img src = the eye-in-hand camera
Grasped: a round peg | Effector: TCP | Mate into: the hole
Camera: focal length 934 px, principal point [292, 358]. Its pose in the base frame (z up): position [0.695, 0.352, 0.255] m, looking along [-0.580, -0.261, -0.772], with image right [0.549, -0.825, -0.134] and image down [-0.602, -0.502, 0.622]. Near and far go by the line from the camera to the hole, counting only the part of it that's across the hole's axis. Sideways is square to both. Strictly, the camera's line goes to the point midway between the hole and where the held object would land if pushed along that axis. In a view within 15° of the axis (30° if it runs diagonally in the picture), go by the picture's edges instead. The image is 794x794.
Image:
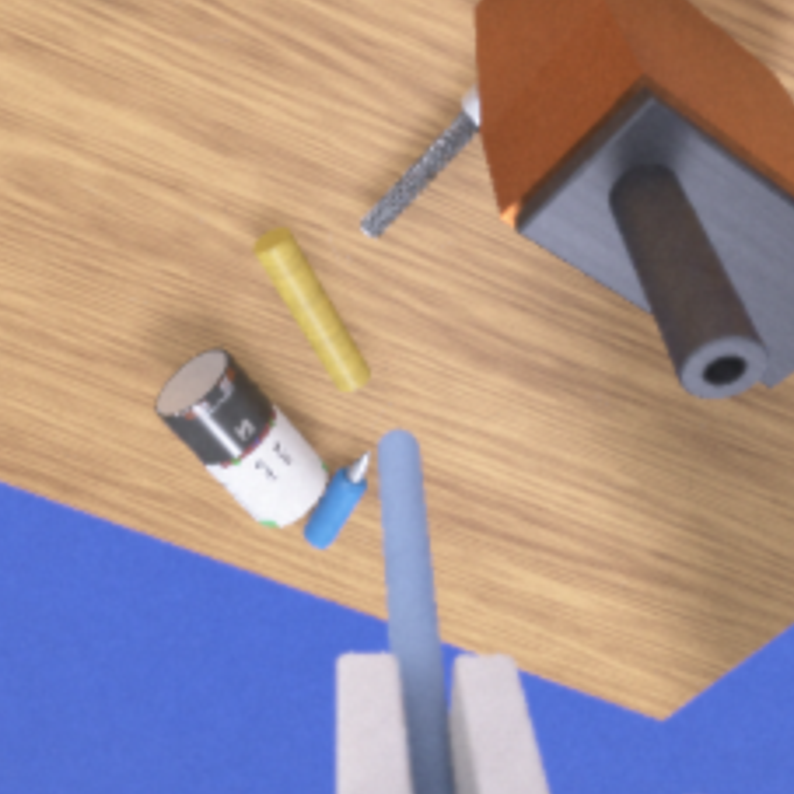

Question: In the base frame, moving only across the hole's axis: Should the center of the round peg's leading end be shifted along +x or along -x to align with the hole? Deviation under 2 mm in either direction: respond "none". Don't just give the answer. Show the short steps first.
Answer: Move right ≈ 42.1 mm, along [0.81, -0.57, -0.08]
Move farther from the camera ≈ 14.3 mm, along [-0.58, -0.81, -0.11]
x: 42.1 × 0.81 + 14.3 × -0.58 = 25.8 mm
Answer: +x

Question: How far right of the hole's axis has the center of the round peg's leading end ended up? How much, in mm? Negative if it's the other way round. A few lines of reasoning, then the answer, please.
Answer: Tip at [397, 434], hole at [724, 370]
Gap along the axis ≈ 10.7 mm
Pushed straight in, it lands at [392, 376]
Its miss has a component of 322.4 px left
Scale that way ≈ 7.66 px/mm
Offset = 322.4 / 7.66 = 42.1 mm
Answer: -42.1

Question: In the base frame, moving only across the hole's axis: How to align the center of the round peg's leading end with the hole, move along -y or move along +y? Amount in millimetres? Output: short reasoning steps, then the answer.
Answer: Move right ≈ 42.1 mm, along [0.81, -0.57, -0.08]
Move farther from the camera ≈ 14.3 mm, along [-0.58, -0.81, -0.11]
y: 42.1 × -0.57 + 14.3 × -0.81 = -35.6 mm
Answer: 35.6 mm -y

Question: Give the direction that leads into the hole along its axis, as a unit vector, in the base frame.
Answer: [0.00, 0.14, -0.99]

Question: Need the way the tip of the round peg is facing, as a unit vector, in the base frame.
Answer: [0.00, 0.14, -0.99]
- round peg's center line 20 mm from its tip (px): [408, 567]
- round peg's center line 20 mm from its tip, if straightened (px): [408, 567]
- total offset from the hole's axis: 44.5 mm
